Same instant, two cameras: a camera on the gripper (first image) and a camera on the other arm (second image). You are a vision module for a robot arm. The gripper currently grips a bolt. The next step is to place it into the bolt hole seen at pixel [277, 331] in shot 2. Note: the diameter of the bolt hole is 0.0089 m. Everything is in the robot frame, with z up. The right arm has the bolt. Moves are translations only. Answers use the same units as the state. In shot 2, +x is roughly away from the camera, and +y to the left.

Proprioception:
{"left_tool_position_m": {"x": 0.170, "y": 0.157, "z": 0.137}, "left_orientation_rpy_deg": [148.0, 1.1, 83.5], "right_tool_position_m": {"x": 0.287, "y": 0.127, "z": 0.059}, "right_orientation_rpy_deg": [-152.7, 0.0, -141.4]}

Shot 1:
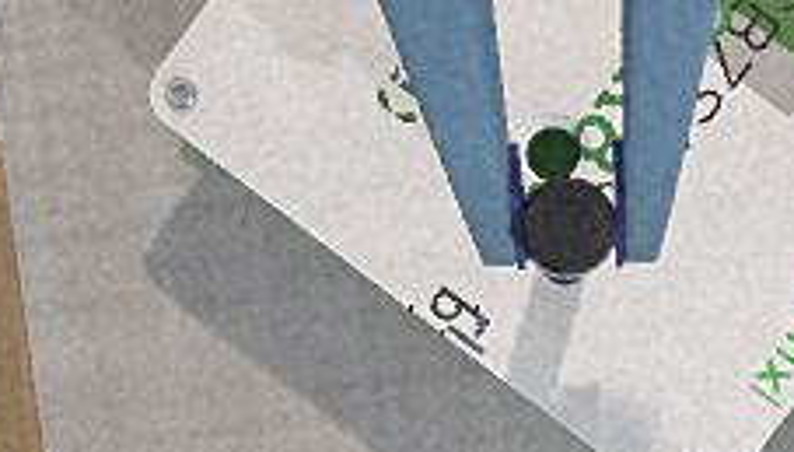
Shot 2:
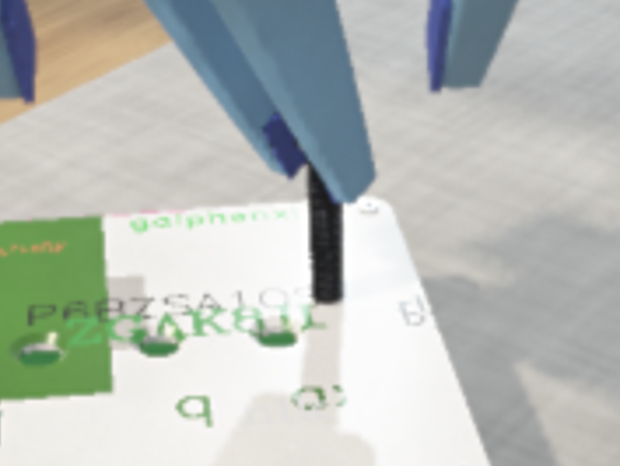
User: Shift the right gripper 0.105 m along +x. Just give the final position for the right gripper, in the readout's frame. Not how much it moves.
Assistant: {"x": 0.392, "y": 0.127, "z": 0.059}
